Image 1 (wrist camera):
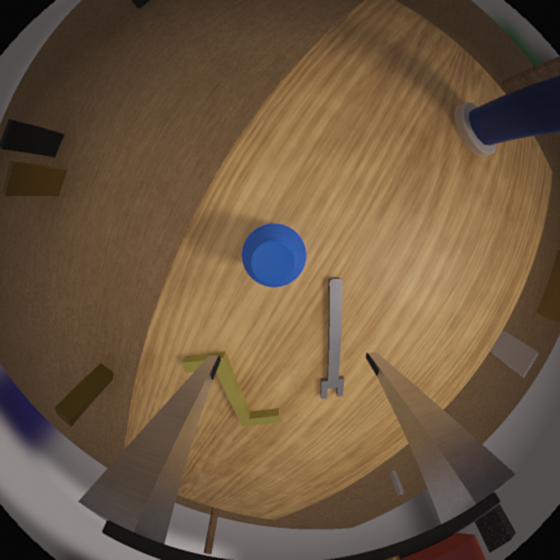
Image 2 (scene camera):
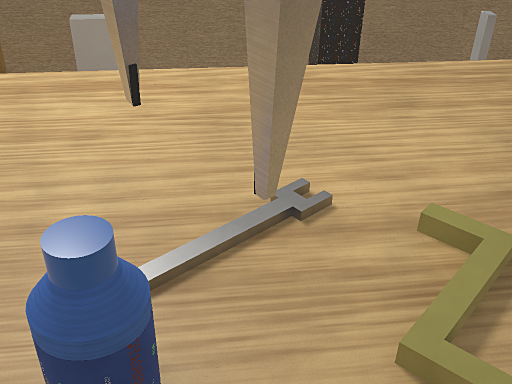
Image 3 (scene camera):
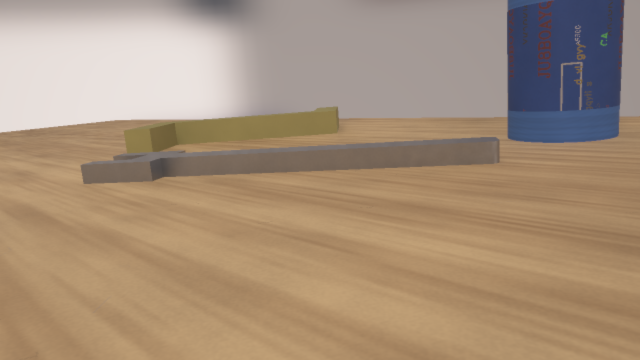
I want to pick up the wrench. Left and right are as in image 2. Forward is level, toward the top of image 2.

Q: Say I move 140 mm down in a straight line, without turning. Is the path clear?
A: No
